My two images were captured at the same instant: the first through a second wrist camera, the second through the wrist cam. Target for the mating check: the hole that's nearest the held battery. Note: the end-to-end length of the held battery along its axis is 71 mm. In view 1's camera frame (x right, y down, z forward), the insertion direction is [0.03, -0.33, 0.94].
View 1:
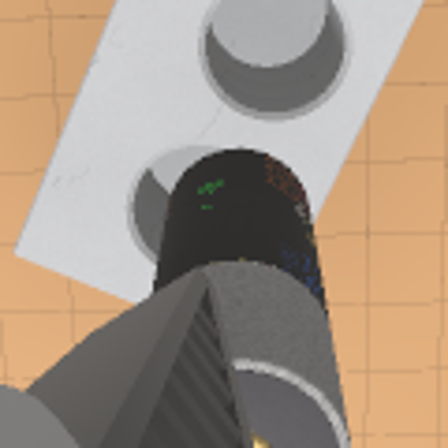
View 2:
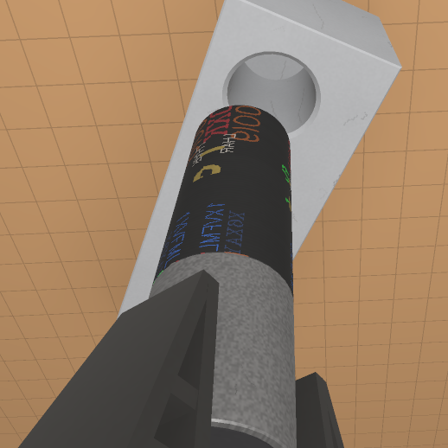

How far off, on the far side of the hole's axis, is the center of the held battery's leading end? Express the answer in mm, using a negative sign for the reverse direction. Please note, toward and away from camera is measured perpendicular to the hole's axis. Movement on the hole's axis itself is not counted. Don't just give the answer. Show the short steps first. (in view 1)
View 1: tip at (238, 216), hole at (199, 211)
View 2: tip at (242, 147), hole at (271, 99)
Let g be the gap along the axis, d the offset away from view 1's camera, and s the offset to the right in view 1
s ≈ 6.0 mm
In view 1 it looks 0.4 mm out along the axis: 0.32 g + 0.95 d - 0.05 s = 0.4
In view 2 it looks 11.1 mm out along the axis: 0.43 g - 0.9 d + 0.09 s = 11.1
Solving: g = 15.3 mm, d = -4.4 mm
=> -4.4

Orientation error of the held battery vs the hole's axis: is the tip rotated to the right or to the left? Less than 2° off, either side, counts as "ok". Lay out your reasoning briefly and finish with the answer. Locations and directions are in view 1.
Tip at (238, 216)
50 mm back along its center line: (237, 366)
If it were straight, that would be at (243, 367)
The difference has a component of 6.1 px to the left
At about 9.36 px/mm, that's 6.1 / 9.36 = 0.7 mm
Its tail end leans asin(0.7 / 50) = 1° that way, so its tip points to the right
=> ok

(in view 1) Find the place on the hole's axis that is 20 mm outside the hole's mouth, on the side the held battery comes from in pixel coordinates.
(196, 255)

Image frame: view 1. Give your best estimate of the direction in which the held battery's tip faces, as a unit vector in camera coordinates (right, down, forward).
[0.04, -0.33, 0.94]

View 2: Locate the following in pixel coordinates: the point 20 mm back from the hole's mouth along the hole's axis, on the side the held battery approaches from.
(268, 140)

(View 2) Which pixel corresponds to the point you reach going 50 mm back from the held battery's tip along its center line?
(219, 328)

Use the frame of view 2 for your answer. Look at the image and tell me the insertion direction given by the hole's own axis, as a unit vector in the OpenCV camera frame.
[-0.03, -0.57, 0.82]

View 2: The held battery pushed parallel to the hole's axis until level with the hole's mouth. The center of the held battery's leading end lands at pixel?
(247, 115)

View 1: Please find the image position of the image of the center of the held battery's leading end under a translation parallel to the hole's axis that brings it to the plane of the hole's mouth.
(237, 185)
